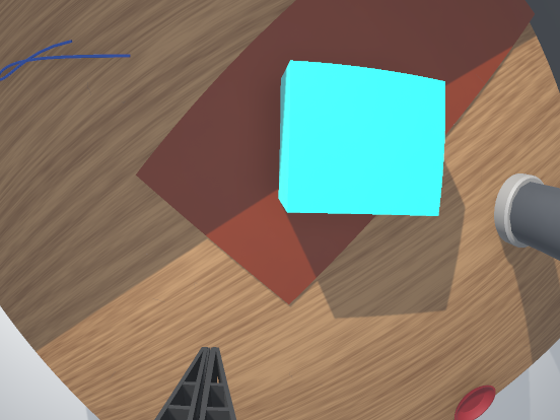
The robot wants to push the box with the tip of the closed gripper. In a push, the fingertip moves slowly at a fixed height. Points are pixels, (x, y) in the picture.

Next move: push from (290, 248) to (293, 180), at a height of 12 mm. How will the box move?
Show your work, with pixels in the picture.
In the picture, it goes mostly up.
The center of mass is at (359, 141). Projected to the push's height, it's at (351, 141).
The push's line passes left of the center of mass.
Pushing up, left of the center of mass, turns it clockwise.
Answer: It slides, and turns clockwise by about 10° (seen from above).
